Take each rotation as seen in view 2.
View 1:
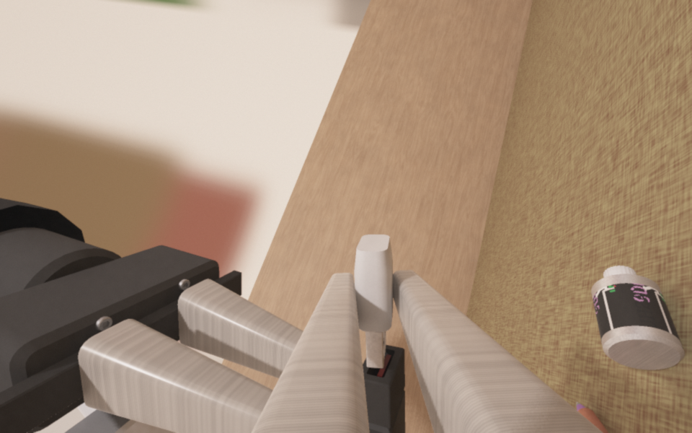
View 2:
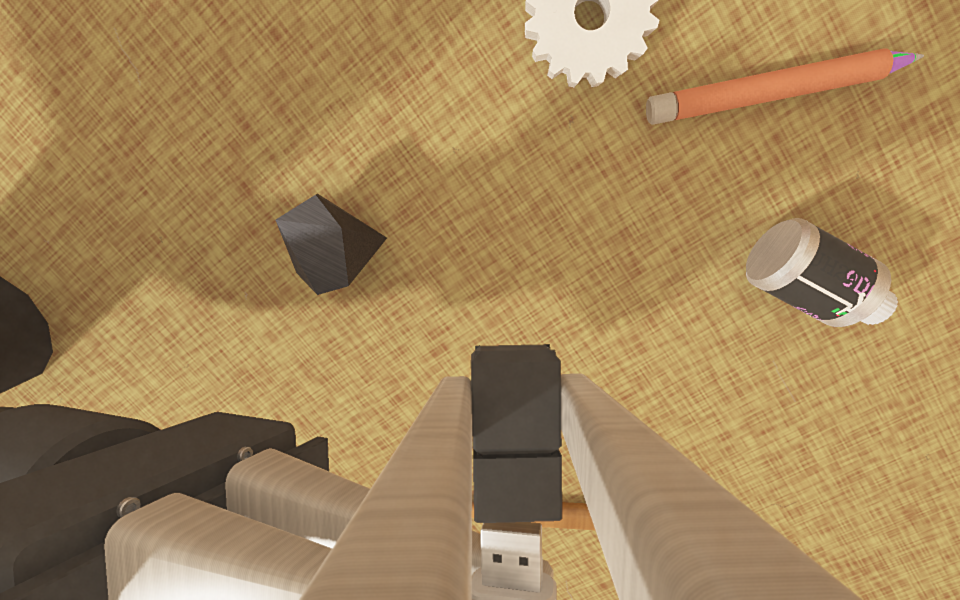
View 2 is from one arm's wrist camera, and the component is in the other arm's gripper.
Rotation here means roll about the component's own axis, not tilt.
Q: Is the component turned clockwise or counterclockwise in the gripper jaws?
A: counterclockwise
